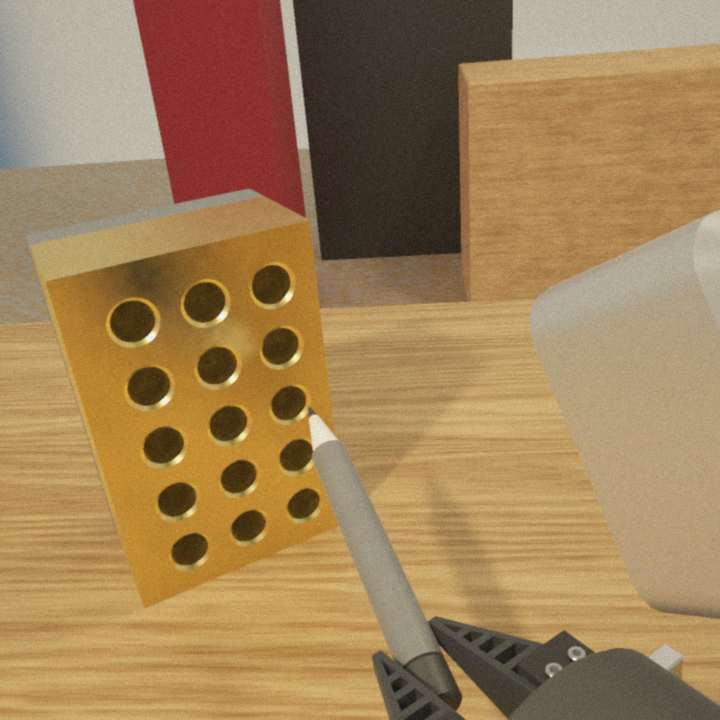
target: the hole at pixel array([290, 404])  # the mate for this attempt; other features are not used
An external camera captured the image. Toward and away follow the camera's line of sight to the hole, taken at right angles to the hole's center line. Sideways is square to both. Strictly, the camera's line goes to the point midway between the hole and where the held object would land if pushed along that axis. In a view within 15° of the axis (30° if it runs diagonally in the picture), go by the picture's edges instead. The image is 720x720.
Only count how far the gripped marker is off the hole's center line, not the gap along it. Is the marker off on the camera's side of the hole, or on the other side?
the camera's side
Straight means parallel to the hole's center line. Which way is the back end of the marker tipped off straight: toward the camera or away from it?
The back end is tipped away from the camera.
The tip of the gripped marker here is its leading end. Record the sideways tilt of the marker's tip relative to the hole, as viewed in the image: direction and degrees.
Right, 14°
